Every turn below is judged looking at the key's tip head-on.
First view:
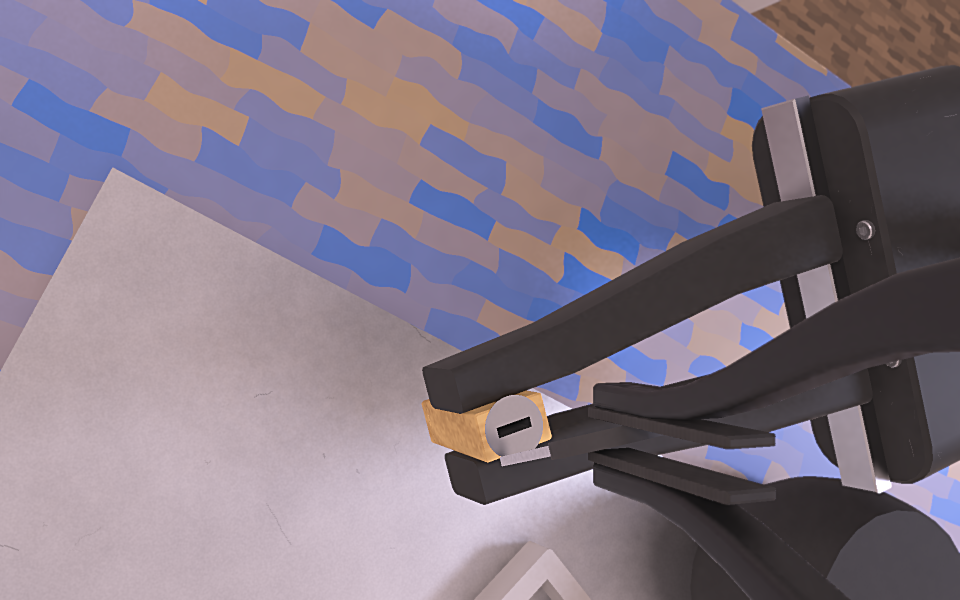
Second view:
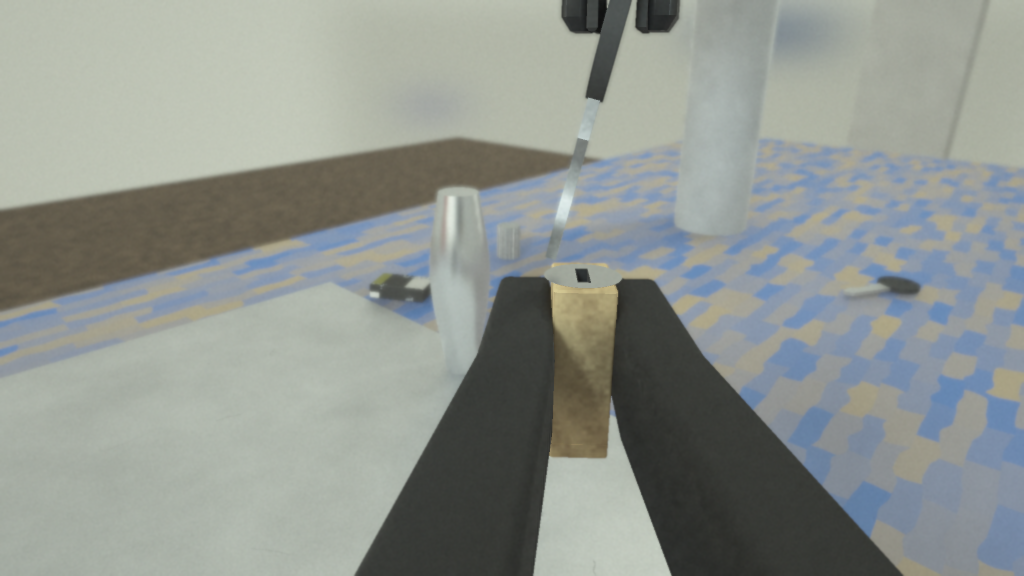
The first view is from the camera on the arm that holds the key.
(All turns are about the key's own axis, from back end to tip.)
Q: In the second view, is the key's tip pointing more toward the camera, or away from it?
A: Away
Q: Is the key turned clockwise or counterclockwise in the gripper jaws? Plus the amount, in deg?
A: Clockwise, 7.5°
